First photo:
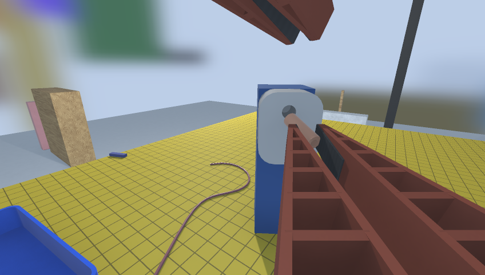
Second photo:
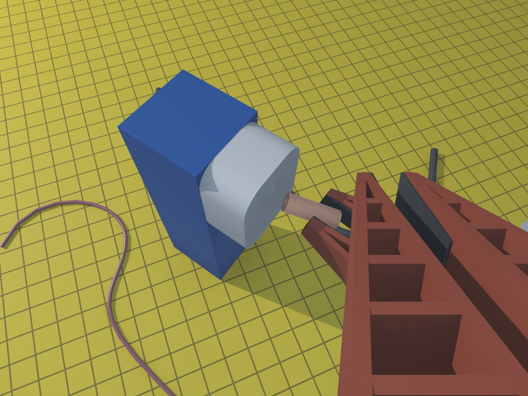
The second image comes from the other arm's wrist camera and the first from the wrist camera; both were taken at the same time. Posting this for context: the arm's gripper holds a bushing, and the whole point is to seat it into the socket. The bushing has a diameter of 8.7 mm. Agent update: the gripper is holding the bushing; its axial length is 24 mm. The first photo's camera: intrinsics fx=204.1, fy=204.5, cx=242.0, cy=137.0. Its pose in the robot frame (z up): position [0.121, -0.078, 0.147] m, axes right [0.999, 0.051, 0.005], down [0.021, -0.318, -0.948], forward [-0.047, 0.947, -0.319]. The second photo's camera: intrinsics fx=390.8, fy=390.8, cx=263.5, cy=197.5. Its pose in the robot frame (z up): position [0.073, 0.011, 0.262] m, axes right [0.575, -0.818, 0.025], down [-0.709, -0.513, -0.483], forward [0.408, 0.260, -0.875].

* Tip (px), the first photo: [290, 119]
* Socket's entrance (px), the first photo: [288, 112]
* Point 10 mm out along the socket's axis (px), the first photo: [291, 115]
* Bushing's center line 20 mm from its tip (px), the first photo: [309, 138]
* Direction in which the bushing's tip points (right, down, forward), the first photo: [-0.34, -0.57, 0.74]
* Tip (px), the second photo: [285, 201]
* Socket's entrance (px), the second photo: [271, 188]
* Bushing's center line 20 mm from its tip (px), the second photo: [327, 216]
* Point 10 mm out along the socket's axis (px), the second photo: [291, 201]
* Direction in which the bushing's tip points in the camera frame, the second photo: [-0.93, -0.32, -0.20]
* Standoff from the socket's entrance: 7.5 mm
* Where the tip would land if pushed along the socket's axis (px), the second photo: [270, 192]
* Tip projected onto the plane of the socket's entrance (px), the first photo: [288, 116]

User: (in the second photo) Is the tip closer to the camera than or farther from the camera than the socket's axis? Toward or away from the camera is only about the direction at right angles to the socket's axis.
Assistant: Farther

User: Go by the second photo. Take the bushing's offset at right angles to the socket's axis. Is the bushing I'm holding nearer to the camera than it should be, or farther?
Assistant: It's farther than it should be.

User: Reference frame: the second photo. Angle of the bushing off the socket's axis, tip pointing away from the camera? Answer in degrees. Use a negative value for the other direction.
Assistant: -27.1

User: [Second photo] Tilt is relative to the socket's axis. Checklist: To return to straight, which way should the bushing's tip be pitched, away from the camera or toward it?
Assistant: The tip should be pitched 27.1° away from the camera.

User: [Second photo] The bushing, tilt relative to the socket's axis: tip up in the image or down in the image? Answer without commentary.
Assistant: Down

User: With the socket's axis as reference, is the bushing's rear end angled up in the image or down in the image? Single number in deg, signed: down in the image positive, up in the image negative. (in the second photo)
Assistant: -12.2

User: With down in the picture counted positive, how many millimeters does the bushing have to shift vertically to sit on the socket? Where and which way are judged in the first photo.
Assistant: -3.0 mm

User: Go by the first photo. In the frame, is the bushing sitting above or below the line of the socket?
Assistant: Below
